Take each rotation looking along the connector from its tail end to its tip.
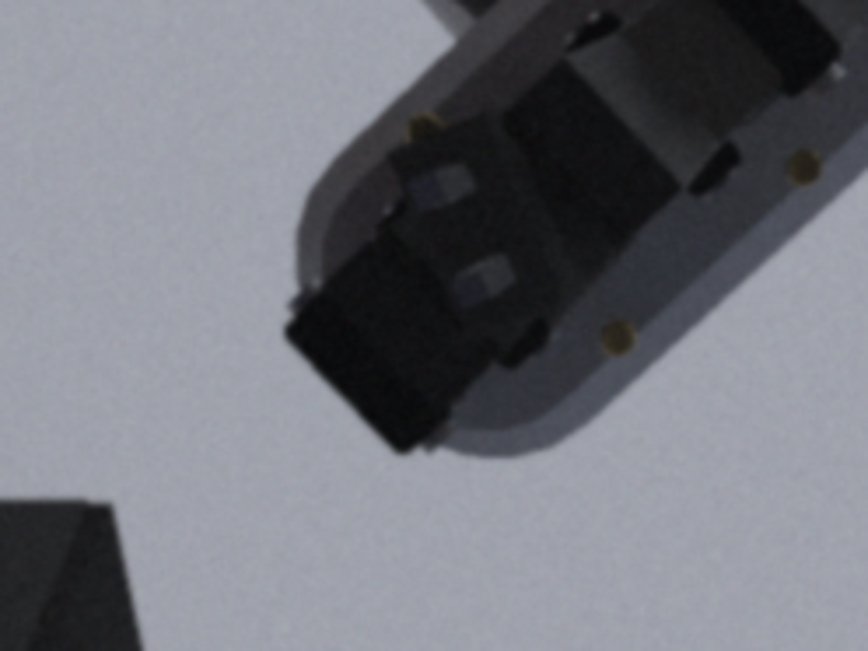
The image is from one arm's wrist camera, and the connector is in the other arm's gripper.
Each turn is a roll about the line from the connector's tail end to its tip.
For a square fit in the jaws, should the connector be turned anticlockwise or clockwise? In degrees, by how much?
Clockwise, 19°
